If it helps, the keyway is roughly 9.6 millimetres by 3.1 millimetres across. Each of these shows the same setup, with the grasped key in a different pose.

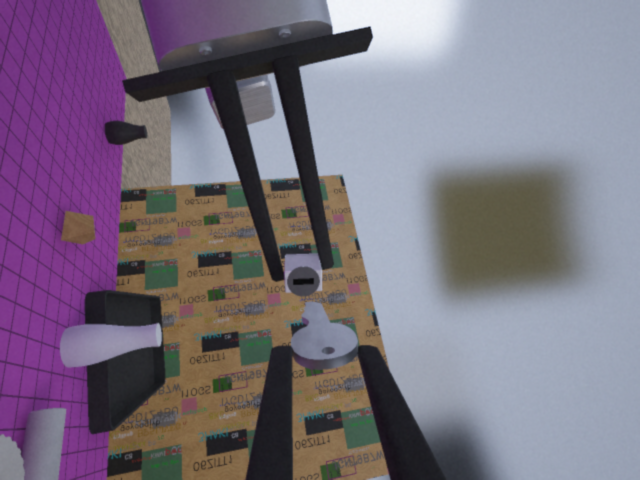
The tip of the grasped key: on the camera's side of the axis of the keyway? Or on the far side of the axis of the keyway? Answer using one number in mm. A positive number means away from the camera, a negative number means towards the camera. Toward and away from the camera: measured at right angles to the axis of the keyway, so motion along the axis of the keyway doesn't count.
-0.9
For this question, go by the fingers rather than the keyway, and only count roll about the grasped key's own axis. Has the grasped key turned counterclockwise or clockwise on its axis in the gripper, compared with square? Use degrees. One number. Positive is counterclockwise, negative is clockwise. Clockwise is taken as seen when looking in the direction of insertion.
6
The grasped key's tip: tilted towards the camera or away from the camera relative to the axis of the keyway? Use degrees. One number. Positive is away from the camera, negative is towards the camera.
1
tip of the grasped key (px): [308, 304]
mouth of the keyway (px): [303, 281]

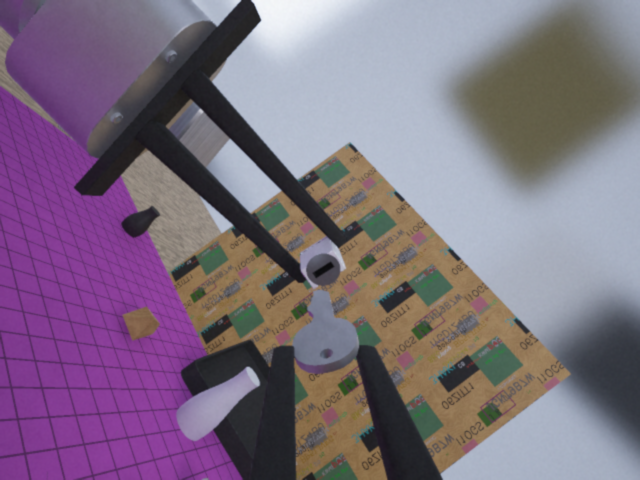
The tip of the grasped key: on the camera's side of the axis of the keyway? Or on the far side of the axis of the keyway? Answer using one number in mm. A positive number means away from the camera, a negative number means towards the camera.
1.7
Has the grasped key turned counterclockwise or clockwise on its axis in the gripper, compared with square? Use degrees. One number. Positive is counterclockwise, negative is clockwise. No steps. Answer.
16
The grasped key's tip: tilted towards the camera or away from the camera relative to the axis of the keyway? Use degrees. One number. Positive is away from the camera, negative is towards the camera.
-8
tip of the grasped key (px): [317, 293]
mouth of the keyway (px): [323, 269]

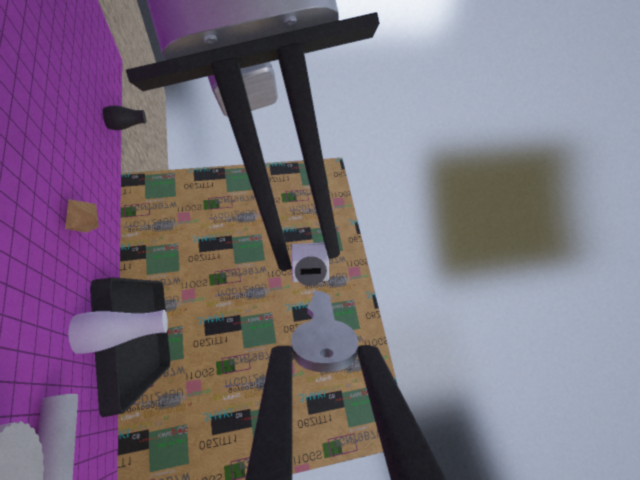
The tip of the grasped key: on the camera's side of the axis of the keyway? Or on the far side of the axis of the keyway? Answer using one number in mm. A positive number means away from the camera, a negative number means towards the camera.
-3.3
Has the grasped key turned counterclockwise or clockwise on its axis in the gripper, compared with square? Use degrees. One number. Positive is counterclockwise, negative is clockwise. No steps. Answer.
2
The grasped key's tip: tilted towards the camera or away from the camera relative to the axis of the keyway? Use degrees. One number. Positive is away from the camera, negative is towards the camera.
-4
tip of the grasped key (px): [317, 293]
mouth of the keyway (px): [310, 271]

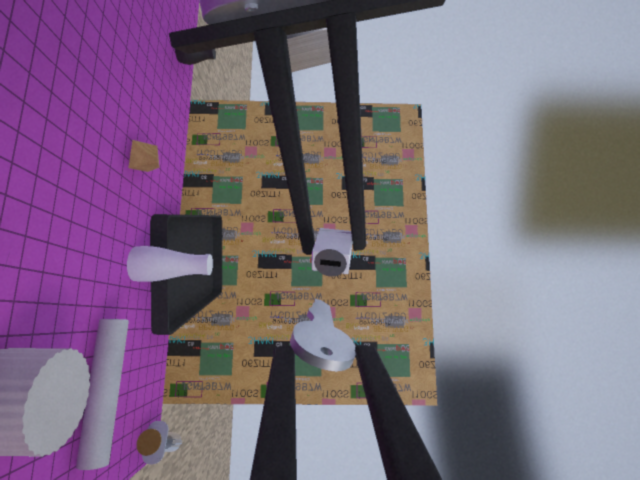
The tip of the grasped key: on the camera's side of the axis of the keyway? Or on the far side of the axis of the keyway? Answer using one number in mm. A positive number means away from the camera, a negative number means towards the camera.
0.4
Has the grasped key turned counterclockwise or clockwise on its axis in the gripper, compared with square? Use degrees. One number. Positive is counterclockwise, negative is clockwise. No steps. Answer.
-16
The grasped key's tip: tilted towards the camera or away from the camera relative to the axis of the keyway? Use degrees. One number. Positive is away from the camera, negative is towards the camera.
15
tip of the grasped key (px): [317, 302]
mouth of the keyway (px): [330, 263]

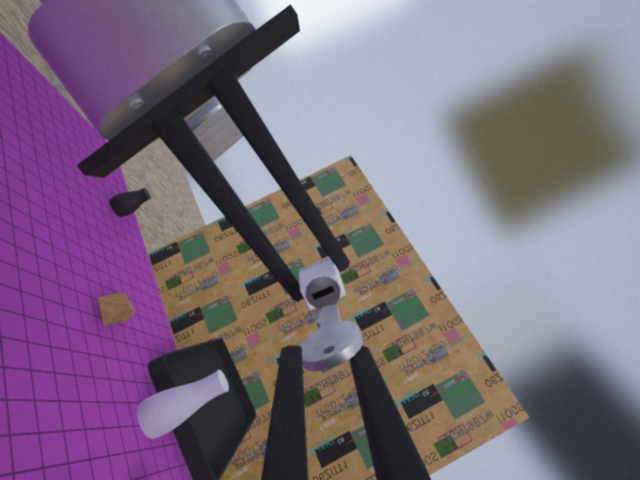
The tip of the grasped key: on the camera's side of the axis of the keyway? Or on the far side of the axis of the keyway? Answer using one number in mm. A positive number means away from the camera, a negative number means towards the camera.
1.5
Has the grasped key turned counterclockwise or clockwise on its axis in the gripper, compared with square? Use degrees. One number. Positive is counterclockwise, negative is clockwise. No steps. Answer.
25
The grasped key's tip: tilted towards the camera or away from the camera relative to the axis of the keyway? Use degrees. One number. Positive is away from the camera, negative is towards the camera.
6
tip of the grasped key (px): [326, 308]
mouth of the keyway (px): [323, 292]

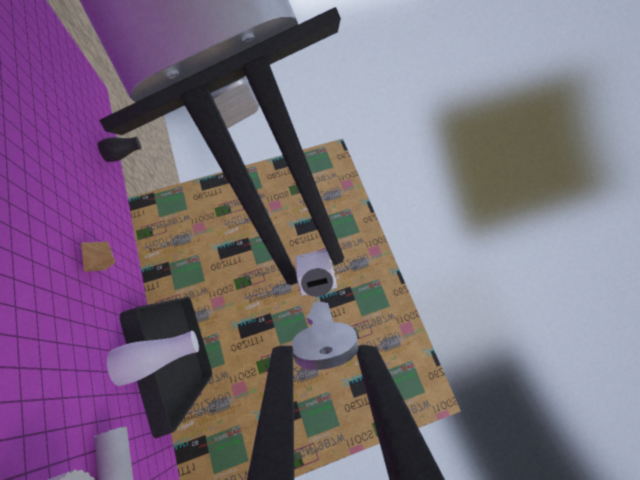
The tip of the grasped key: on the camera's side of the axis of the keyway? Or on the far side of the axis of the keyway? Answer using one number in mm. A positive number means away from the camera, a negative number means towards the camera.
-4.6
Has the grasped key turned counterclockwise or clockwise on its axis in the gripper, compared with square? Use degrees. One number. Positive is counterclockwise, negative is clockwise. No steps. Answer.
13
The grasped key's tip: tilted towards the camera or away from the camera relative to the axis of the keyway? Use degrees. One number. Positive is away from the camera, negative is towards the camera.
7
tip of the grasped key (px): [316, 305]
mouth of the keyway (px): [317, 282]

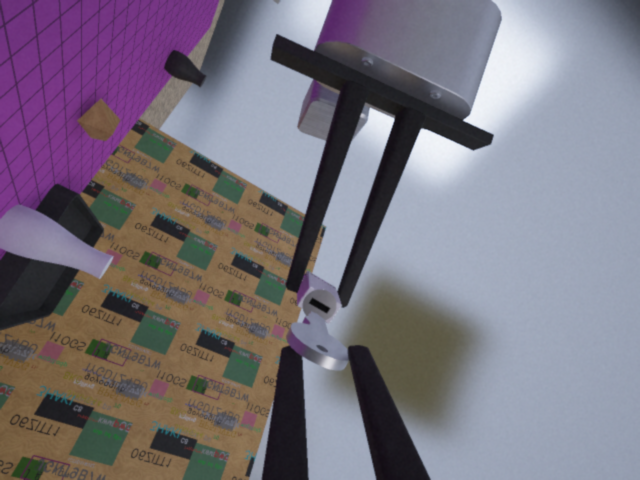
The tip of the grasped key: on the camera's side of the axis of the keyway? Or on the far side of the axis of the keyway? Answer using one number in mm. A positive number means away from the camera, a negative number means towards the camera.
-2.9
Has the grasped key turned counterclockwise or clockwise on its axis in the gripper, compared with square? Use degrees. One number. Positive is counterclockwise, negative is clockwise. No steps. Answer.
-25
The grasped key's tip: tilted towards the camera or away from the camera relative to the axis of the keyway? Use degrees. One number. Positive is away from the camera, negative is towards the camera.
5
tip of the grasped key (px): [312, 315]
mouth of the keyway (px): [319, 305]

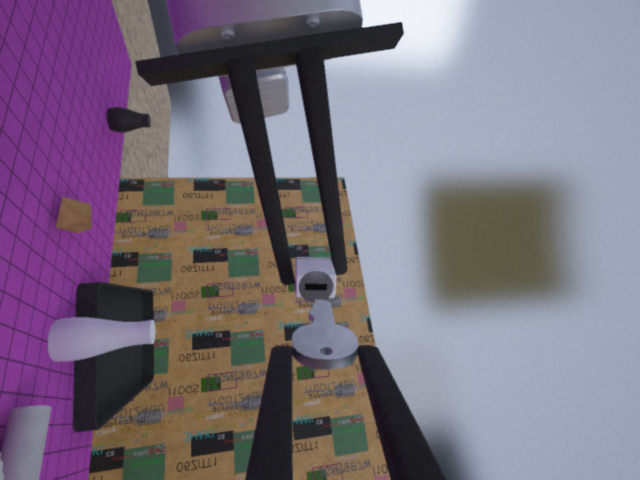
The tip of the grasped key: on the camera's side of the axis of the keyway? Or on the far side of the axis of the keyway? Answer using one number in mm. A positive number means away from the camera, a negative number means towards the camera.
0.0
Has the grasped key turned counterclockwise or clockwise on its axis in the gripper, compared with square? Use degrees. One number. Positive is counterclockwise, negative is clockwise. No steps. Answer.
0
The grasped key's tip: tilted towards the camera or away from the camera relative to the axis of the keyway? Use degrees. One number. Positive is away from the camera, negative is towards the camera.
0
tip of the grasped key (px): [318, 302]
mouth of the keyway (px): [316, 286]
